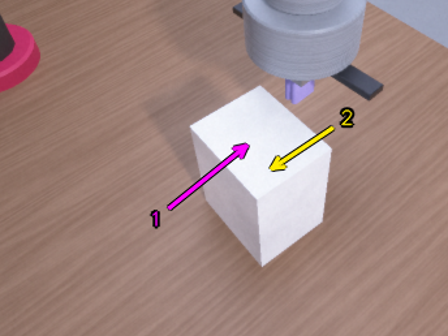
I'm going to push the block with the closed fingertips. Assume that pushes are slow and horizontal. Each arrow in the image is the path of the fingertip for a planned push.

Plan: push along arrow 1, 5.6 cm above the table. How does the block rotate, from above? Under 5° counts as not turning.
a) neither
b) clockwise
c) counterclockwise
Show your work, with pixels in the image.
The push goes from (169, 207) to (246, 146).
In the image, it goes mostly right.
The center of mass is at (261, 177). Projected to the push's height, it's at (260, 170).
The push's line passes above the center of mass.
Pushing right, above the center of mass, turns it clockwise.
Answer: b
